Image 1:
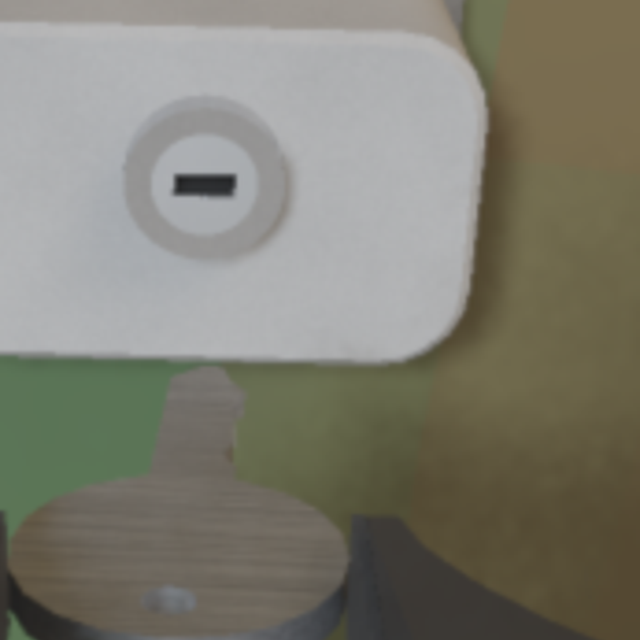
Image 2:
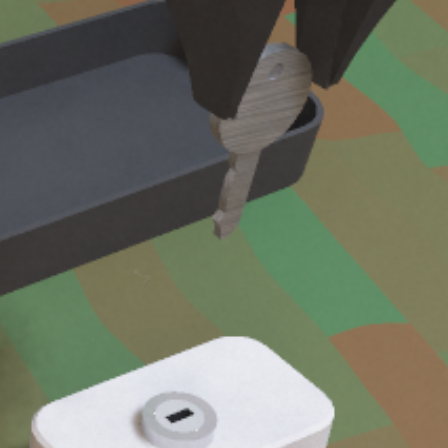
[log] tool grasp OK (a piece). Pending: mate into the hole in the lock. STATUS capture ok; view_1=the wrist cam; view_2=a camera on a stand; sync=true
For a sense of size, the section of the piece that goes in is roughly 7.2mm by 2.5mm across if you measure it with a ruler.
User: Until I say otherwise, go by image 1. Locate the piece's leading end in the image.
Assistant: [212, 379]

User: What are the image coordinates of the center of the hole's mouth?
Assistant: [204, 185]

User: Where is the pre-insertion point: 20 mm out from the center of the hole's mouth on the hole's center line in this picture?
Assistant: [205, 248]

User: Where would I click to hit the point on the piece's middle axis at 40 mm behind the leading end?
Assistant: [174, 590]

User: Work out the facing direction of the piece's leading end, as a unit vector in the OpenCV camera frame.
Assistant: [0.09, -0.39, 0.92]

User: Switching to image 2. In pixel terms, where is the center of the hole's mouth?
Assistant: [179, 415]

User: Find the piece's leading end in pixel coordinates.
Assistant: [220, 235]

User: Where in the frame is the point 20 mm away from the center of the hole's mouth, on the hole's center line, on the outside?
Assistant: [188, 358]

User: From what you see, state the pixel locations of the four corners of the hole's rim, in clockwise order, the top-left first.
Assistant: [164, 417], [187, 407], [194, 414], [171, 423]

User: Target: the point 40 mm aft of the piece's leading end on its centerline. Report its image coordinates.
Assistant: [265, 86]

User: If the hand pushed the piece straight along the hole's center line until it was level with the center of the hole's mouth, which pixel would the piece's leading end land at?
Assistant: [189, 425]

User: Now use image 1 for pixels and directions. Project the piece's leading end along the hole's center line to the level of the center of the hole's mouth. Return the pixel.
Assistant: [206, 153]

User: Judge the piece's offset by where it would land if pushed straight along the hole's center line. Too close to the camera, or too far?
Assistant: Too close.

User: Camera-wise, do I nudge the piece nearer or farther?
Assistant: farther

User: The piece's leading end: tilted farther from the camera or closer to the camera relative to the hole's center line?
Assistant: Farther

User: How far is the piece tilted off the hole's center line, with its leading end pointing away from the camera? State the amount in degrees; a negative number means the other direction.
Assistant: +4
